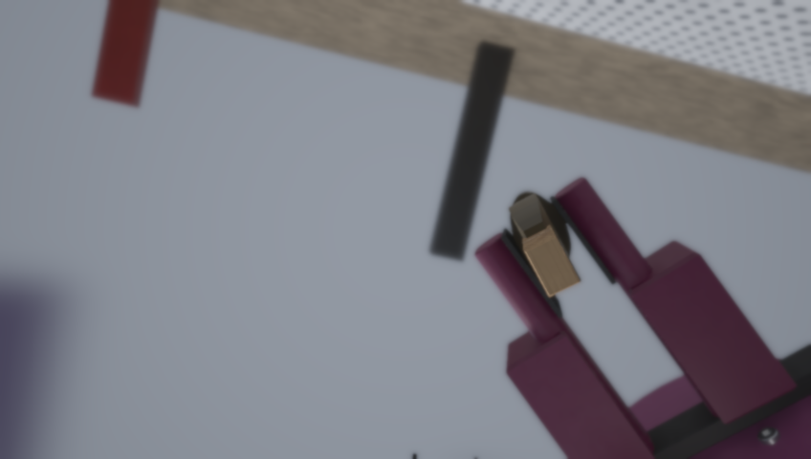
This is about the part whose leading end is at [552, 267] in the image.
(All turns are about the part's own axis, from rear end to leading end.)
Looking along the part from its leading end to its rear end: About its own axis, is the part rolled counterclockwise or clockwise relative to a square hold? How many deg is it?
7.4° clockwise
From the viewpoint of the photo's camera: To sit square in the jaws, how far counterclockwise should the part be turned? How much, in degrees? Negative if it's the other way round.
7.4
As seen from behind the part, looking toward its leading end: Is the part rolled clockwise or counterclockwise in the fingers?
Counterclockwise
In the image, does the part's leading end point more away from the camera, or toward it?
Toward
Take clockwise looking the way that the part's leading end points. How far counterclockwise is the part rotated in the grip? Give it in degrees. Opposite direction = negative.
7.4
